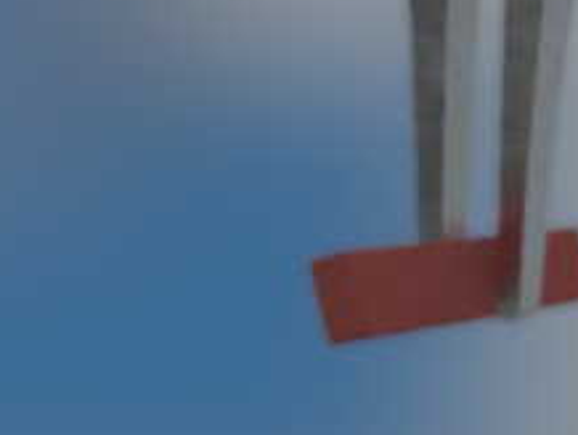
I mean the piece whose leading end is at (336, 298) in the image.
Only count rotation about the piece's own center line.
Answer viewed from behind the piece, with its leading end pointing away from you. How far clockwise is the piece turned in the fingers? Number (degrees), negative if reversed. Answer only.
17
